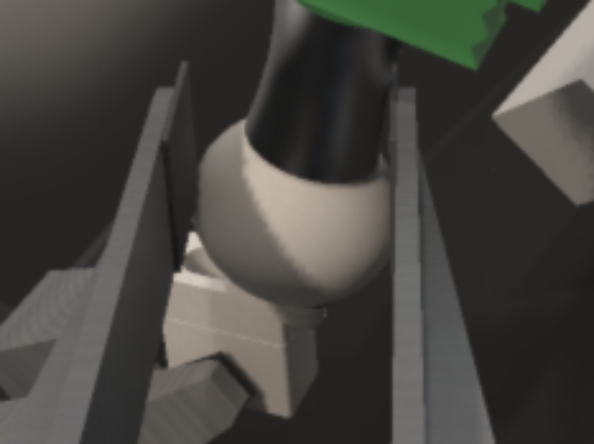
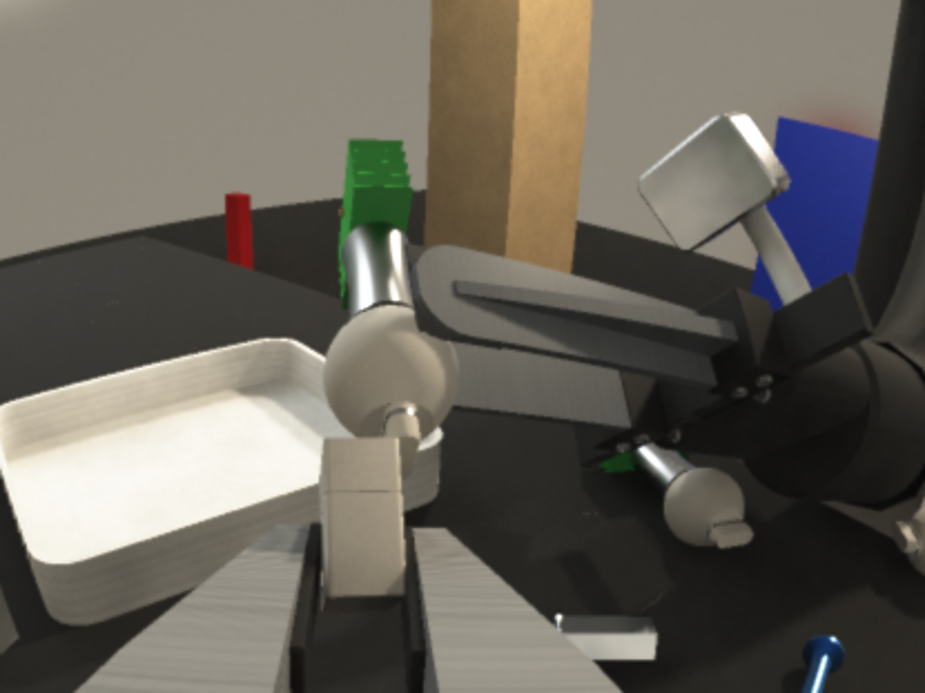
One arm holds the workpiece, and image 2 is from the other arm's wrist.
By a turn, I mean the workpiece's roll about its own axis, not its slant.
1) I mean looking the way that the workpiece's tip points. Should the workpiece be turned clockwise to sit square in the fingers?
no
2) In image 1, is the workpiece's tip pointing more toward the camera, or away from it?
away
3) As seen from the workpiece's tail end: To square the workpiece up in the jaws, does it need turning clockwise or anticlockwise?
anticlockwise
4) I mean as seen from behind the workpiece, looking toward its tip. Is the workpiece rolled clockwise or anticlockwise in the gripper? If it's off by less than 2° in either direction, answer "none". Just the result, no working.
clockwise
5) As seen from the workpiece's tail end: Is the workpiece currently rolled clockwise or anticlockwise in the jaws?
clockwise
